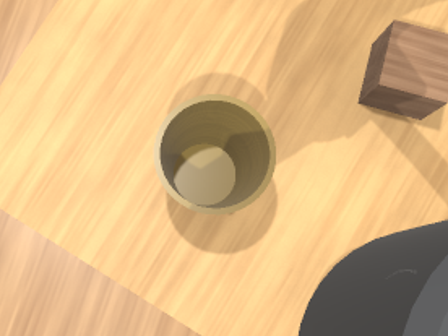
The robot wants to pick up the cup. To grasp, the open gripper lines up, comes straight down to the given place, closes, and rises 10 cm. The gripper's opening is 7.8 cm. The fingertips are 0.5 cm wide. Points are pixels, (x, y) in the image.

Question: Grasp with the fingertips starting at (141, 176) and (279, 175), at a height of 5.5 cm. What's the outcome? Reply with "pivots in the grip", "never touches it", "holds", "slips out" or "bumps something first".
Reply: holds
